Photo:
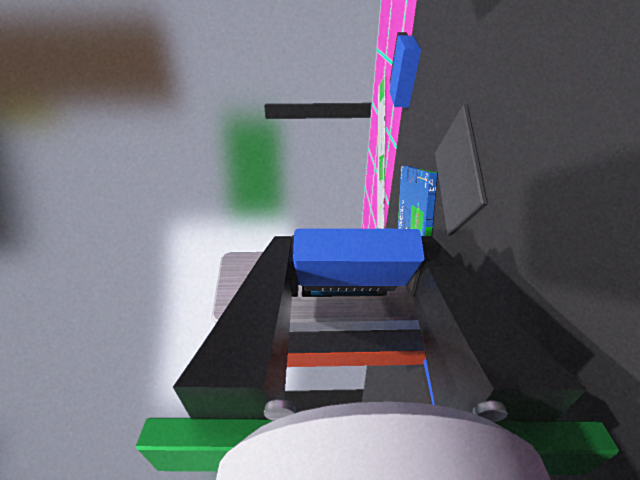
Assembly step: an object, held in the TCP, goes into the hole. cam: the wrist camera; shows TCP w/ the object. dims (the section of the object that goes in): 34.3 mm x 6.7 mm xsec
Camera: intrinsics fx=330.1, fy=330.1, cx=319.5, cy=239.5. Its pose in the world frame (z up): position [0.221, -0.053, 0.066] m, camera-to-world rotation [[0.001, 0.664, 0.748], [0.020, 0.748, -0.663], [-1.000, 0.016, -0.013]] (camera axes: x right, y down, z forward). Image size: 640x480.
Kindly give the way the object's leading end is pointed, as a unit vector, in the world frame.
[0.96, -0.26, -0.01]

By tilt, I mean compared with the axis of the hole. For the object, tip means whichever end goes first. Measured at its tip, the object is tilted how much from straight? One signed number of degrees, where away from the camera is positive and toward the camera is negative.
+6°

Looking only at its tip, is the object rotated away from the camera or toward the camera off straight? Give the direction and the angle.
Away from the camera, 6°

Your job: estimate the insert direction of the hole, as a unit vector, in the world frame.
[0.99, -0.16, 0.00]

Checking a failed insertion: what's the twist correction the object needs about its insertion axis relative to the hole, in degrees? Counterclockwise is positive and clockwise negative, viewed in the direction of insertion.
2°

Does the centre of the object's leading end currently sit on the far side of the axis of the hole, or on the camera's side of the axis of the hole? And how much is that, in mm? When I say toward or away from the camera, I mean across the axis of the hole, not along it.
2 mm to the camera's side

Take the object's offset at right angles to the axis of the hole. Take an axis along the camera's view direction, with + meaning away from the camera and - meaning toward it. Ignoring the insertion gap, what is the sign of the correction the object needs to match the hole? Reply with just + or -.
+

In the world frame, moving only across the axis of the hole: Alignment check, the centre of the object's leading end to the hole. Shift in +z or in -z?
+z
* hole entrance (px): [344, 288]
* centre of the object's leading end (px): [349, 282]
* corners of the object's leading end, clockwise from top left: [305, 274], [393, 274], [395, 291], [304, 291]
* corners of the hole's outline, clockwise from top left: [301, 281], [385, 279], [387, 295], [301, 297]
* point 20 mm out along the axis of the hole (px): [347, 265]
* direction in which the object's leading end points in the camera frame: [0.01, 0.44, 0.90]
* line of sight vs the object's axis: 19 deg

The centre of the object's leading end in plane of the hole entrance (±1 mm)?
no
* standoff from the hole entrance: 10 mm
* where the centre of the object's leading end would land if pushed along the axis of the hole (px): [347, 293]
